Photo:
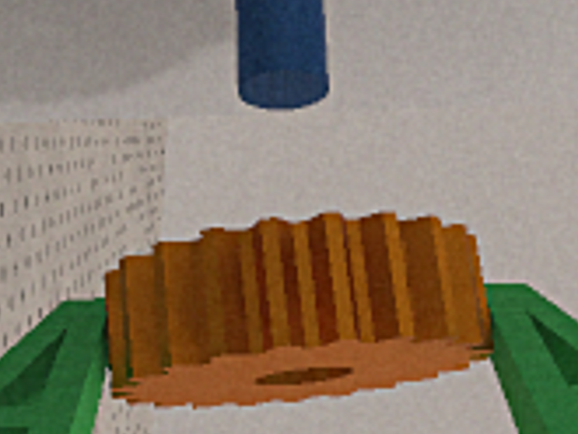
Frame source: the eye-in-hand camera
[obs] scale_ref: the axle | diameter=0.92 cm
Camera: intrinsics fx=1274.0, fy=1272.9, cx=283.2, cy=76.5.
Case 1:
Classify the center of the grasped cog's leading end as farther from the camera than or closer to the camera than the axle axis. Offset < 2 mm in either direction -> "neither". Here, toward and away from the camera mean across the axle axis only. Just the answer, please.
Farther
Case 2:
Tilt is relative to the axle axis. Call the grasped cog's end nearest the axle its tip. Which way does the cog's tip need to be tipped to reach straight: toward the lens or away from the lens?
Away from the lens, by 5°.
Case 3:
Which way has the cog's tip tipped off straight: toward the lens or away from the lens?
Toward the lens, by 5°.
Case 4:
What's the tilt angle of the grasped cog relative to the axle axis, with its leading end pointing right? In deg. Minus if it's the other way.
-4
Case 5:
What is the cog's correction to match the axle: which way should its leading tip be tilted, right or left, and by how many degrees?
Right, 4 degrees
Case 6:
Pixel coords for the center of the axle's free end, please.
(283, 91)
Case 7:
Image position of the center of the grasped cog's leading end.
(290, 264)
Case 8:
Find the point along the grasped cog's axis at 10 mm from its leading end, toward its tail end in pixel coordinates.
(302, 369)
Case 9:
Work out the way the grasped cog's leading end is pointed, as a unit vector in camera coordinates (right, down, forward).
[-0.11, -0.92, 0.36]
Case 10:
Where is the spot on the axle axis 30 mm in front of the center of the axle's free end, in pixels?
(295, 391)
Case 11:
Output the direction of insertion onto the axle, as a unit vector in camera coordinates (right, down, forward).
[-0.04, -0.90, 0.44]
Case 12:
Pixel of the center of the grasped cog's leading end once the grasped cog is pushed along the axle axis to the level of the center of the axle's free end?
(283, 103)
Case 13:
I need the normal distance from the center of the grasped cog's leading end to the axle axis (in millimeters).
2.8
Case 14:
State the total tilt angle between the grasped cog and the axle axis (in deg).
6
